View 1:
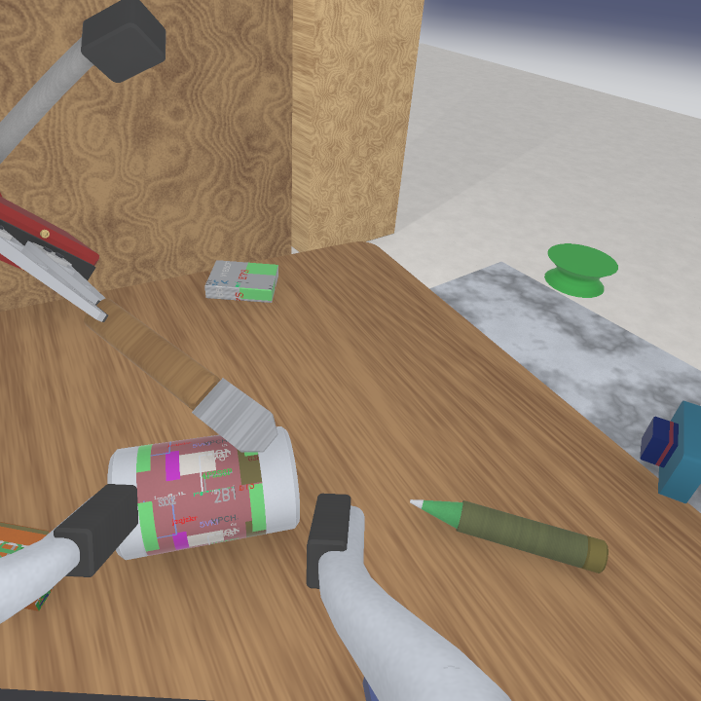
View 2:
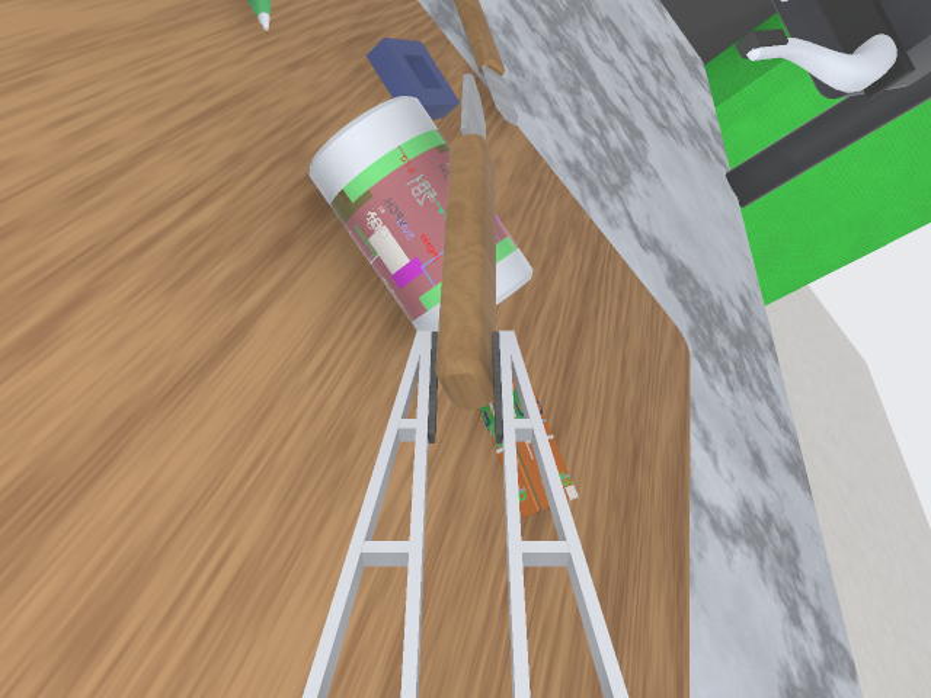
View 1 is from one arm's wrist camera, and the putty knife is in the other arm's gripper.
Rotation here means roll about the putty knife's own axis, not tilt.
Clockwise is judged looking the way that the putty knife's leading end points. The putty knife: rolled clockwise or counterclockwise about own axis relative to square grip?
Counterclockwise

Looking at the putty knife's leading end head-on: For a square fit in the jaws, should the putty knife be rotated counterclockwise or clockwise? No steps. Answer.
Counterclockwise
